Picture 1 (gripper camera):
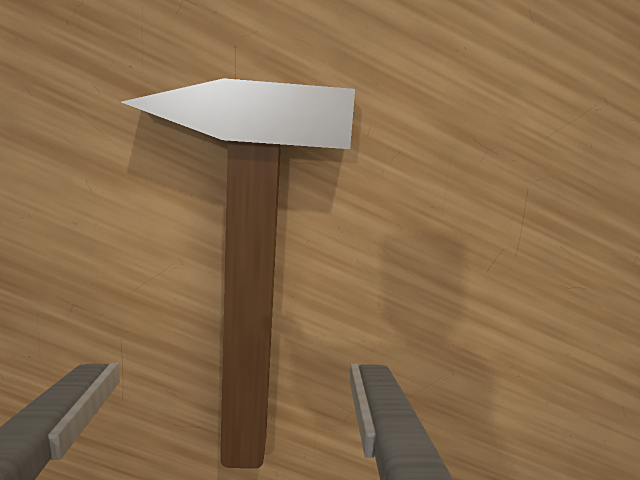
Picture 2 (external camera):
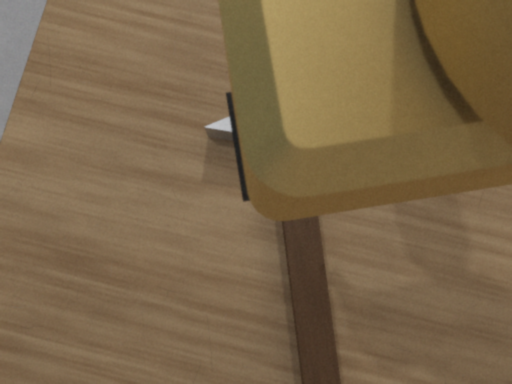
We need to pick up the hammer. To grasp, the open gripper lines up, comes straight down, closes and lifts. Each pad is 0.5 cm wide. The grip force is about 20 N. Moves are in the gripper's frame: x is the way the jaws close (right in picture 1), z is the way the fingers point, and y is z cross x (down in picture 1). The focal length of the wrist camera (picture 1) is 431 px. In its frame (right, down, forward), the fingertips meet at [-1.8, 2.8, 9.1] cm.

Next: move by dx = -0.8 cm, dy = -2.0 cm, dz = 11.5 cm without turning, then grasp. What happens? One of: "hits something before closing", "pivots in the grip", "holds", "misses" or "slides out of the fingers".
holds

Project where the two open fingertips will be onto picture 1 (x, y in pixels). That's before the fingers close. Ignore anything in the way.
[202, 201] and [307, 203]

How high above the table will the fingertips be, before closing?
1.6 cm
